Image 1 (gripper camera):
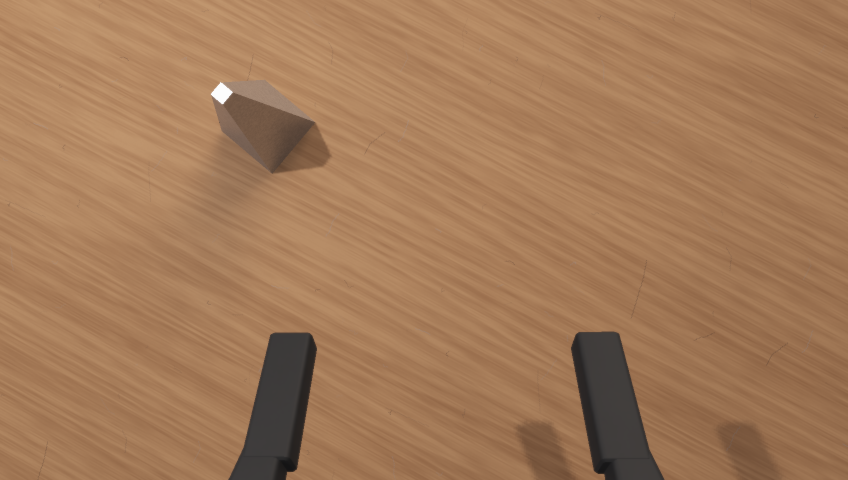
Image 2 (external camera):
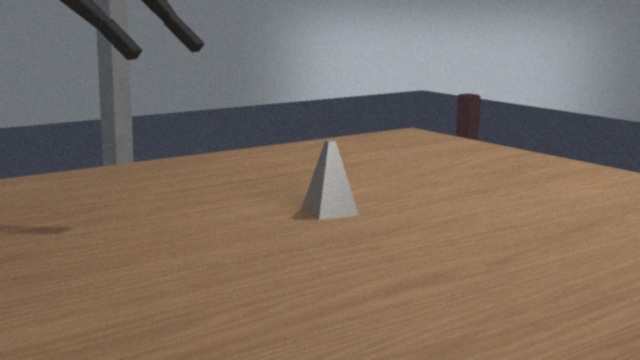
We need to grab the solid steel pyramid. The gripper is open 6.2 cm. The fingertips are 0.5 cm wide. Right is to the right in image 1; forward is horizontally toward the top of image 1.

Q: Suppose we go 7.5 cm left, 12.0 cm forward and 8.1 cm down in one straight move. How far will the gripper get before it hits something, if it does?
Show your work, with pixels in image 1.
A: Path of the gripper's tip: [442, 340] to [256, 7]
Height above the table: 11.9 cm to 3.8 cm
Nothing is in the way.
Answer: All the way
